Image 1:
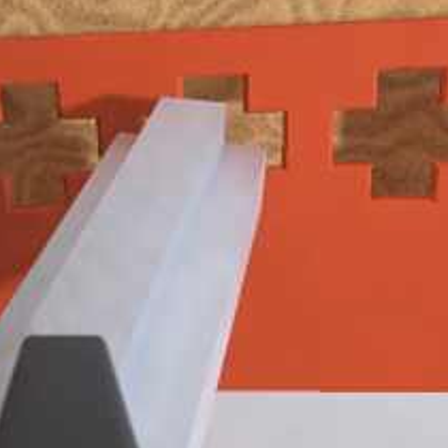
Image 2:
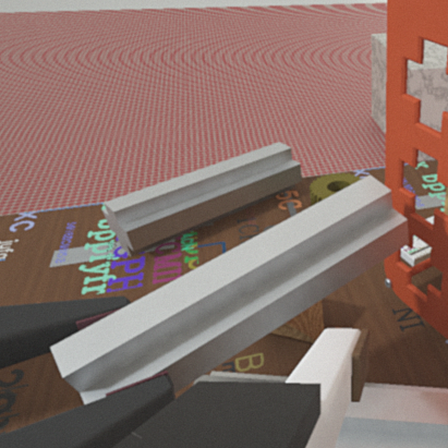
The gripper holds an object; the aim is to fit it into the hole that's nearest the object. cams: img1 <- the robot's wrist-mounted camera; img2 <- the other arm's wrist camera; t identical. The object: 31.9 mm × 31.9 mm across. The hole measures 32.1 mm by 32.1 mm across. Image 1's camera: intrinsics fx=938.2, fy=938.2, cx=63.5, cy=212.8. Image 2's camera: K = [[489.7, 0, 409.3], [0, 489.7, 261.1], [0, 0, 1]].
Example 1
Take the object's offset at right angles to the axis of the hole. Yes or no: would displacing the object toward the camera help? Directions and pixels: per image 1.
No

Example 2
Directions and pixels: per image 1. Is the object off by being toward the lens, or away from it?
Toward the lens, 2.3 mm.

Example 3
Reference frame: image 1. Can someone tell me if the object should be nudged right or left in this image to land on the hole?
It should be nudged right.

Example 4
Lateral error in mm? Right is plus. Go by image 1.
-5.5 mm

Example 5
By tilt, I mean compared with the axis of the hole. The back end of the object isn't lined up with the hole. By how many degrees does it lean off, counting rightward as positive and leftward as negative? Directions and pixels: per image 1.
-10°

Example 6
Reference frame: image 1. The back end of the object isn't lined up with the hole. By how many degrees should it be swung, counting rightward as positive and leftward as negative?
+10°

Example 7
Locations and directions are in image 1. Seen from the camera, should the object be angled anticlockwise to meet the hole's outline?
Yes
